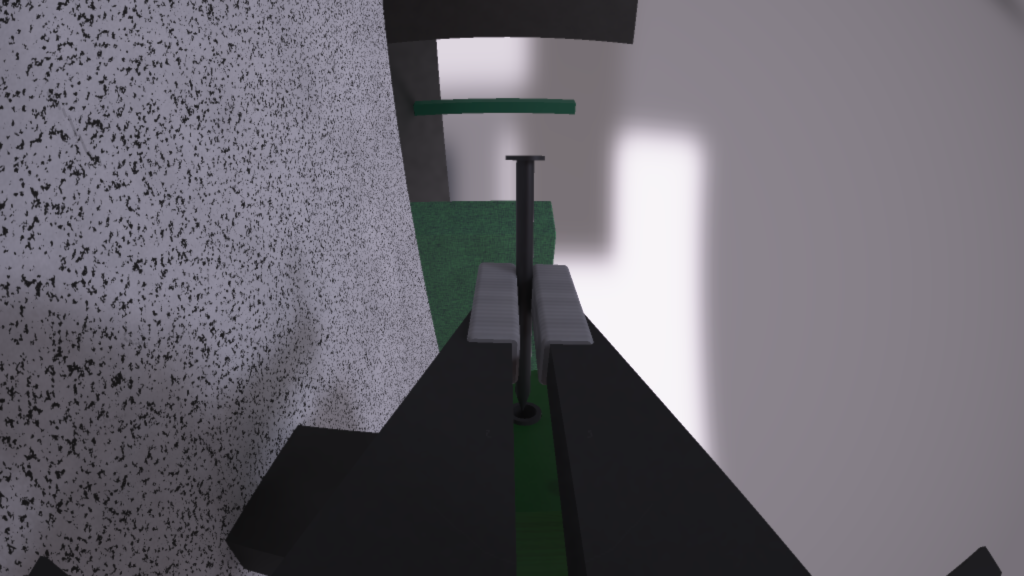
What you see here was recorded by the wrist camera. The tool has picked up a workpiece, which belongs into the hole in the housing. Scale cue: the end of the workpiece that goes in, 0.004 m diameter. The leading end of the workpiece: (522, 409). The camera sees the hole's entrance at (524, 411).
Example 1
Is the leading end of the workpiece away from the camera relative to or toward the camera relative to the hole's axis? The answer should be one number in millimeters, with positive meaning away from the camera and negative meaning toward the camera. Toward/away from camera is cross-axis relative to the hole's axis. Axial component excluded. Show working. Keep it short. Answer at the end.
Tip at (522, 409), hole at (524, 411)
Gap along the axis ≈ 1.2 mm
Pushed straight in, it lands at (522, 413)
Its miss has a component of 2.1 px toward the camera
Scale that way ≈ 2.12 px/mm
Offset = 2.1 / 2.12 = 1.0 mm
Final answer: -1.0
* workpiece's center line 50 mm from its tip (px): (524, 225)
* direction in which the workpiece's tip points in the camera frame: [0.00, 0.95, 0.31]
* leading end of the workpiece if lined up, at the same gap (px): (524, 407)
